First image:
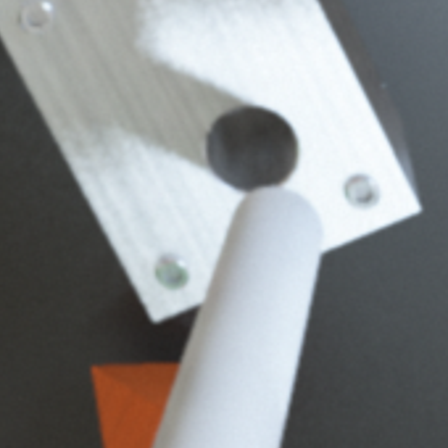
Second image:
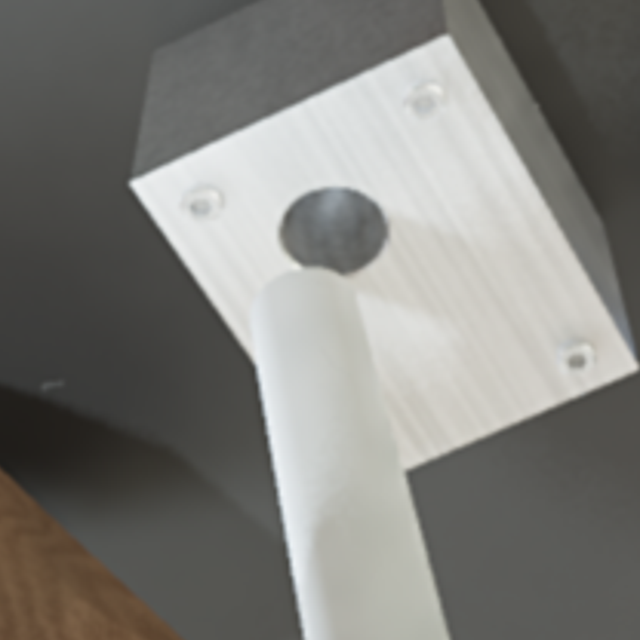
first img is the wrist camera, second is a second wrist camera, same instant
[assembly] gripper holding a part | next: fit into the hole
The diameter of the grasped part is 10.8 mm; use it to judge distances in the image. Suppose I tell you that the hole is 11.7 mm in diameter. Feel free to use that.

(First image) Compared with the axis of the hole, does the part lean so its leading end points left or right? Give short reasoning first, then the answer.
Leading end at (277, 229)
30 mm back along its center line: (237, 372)
If it were straight, that would be at (280, 374)
The difference has a component of 43.4 px left
At about 10.32 px/mm, that's 43.4 / 10.32 = 4.2 mm
Its tail end leans asin(4.2 / 30) = 8° that way, so its leading end points right
Answer: Right

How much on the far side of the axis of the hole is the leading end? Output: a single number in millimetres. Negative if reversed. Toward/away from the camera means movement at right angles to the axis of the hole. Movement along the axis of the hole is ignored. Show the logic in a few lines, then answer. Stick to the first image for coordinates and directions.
The first image: leading end at (277, 229), hole at (251, 151)
The second image: leading end at (304, 312), hole at (334, 234)
Let g be the gap along the axis, d the offset away from the first image's camera, and s the offset to the right in the first image
s ≈ 2.9 mm
In the first image it looks 8.9 mm out along the axis: 0.41 g + 0.91 d - 0.02 s = 8.9
In the second image it looks 7.7 mm out along the axis: 0.57 g - 0.82 d + 0.03 s = 7.7
Solving: g = 16.7 mm, d = 2.3 mm
Answer: 2.3

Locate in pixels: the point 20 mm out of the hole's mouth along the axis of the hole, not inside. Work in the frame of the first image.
(251, 225)

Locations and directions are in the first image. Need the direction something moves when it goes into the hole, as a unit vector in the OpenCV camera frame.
[0.06, -0.21, 0.98]

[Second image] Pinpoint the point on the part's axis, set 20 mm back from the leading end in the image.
(334, 446)

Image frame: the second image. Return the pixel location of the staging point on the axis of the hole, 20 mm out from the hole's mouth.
(335, 350)

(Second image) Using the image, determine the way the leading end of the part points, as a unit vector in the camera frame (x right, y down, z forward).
[-0.20, -0.41, 0.89]

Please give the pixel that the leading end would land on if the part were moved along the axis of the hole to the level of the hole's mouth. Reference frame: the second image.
(305, 218)

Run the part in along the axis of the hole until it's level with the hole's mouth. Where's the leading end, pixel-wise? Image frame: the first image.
(275, 167)
